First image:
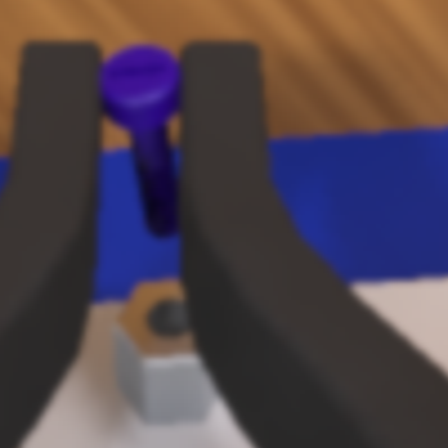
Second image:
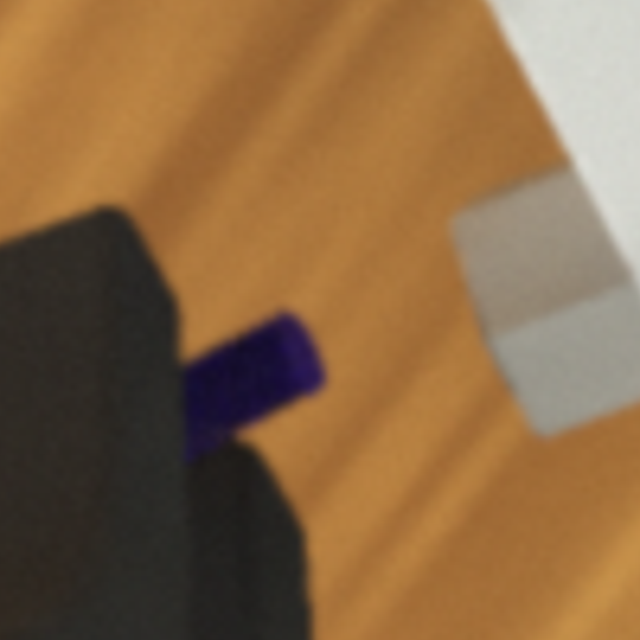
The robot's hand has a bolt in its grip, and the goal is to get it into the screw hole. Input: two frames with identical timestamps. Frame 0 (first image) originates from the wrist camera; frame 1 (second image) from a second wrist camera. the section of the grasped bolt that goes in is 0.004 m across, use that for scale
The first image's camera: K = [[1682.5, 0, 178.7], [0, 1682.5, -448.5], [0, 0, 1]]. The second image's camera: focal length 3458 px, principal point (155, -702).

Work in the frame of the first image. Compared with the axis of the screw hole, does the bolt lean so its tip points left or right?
right
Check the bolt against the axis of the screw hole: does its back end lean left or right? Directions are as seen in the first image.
left
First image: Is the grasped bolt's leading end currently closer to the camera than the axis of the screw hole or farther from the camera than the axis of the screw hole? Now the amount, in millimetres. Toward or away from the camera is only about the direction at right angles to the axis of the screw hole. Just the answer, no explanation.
farther, 2.9 mm
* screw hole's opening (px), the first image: (170, 318)
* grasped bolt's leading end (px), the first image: (165, 224)
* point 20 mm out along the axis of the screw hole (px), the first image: (164, 159)
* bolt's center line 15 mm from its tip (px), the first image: (143, 104)
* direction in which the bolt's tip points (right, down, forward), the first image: [0.13, 0.90, 0.42]
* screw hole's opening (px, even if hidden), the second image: (498, 317)
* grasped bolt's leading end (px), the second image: (304, 349)
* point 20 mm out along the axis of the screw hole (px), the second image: (80, 480)
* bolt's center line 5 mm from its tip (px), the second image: (208, 398)
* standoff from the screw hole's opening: 9.1 mm
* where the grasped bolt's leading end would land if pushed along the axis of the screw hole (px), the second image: (493, 275)
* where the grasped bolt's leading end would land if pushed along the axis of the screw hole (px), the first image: (168, 293)
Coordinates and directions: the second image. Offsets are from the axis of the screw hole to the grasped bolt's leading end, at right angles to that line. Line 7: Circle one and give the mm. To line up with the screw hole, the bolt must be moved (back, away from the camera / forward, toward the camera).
Forward, toward the camera, 2.3 mm
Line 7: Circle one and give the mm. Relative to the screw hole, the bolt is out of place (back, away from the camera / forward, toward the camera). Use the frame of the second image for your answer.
Back, away from the camera, 2.3 mm
